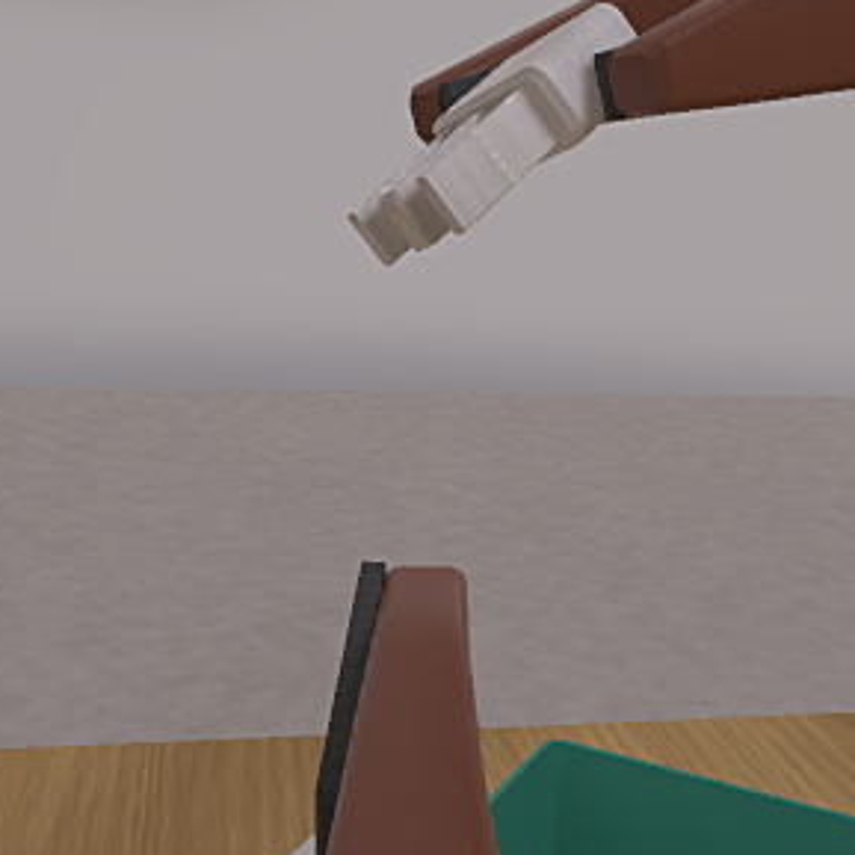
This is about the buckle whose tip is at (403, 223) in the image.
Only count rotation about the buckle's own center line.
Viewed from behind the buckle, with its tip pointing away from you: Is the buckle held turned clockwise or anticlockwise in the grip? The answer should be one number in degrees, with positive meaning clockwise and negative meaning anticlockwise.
14
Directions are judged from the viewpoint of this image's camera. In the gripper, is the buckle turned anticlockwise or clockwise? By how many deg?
14 degrees anticlockwise
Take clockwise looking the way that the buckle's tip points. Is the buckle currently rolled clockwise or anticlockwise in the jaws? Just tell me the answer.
clockwise
